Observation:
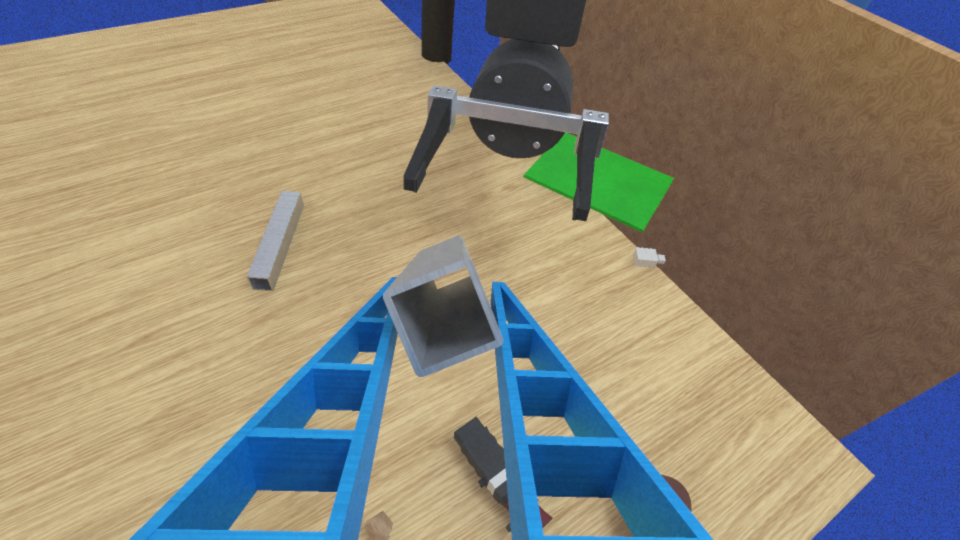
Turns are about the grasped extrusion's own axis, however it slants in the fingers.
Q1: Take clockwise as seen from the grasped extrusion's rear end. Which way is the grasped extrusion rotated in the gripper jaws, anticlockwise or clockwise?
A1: Anticlockwise

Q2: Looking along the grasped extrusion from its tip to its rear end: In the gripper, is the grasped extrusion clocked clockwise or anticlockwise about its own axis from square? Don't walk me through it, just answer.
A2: Clockwise

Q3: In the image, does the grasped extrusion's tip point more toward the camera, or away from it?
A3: Away

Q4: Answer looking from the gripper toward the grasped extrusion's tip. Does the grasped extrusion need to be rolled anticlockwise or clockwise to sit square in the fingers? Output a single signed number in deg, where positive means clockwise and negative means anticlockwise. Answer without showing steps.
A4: 25

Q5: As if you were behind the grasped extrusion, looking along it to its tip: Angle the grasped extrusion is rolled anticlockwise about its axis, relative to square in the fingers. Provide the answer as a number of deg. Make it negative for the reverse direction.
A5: 25
